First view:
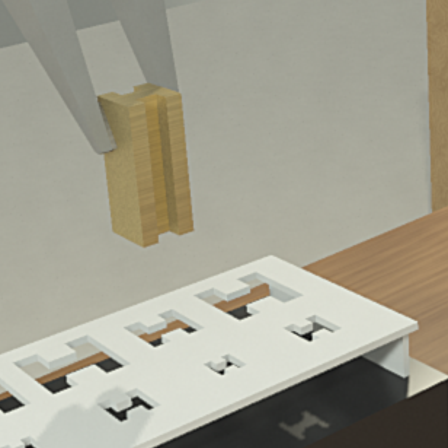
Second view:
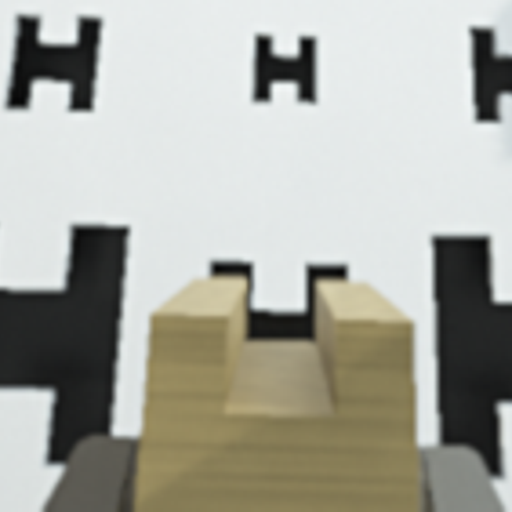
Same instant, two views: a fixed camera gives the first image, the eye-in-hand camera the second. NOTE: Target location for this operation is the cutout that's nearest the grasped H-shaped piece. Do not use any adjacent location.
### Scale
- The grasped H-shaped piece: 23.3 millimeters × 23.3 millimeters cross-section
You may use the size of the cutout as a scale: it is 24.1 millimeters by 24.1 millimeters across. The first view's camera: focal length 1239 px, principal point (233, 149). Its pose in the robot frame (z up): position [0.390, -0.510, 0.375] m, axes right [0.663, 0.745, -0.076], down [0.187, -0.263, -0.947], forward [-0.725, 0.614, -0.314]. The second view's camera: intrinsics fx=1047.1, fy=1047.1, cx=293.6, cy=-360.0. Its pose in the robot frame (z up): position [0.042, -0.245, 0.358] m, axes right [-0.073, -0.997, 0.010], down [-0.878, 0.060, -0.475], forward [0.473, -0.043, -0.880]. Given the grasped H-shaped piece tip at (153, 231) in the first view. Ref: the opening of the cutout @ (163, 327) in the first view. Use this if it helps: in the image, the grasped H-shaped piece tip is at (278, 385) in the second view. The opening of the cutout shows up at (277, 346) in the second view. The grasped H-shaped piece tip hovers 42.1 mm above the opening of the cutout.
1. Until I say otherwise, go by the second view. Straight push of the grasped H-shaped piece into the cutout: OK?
Yes. It's lined up and straight, so guide it straight in.
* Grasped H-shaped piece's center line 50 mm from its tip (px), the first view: (140, 109)
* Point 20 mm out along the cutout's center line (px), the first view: (159, 282)
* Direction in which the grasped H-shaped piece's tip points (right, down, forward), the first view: [0.08, 0.95, 0.32]
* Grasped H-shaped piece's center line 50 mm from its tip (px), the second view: (278, 469)
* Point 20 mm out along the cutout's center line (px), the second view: (276, 362)
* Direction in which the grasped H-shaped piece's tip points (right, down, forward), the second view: [-0.01, 0.48, 0.88]
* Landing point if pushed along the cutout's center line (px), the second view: (279, 346)
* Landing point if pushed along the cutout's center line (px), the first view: (163, 327)
